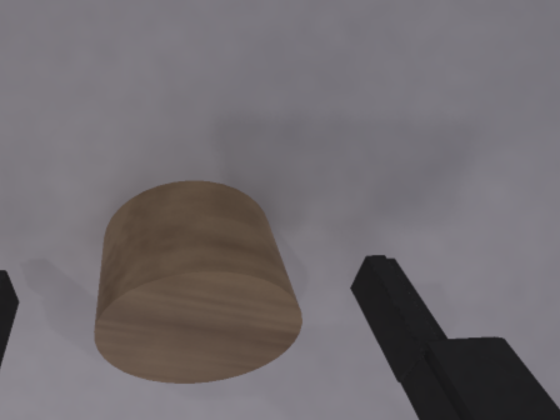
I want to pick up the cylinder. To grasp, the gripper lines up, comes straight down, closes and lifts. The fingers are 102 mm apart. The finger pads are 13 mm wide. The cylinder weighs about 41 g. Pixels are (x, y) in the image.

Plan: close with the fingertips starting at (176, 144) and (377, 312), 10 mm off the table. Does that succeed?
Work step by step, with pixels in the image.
Way in: clear.
The fingers overlap it by 21 mm from their tips.
They meet a corner or a slope.
That's too steep for friction to hold.
Answer: No
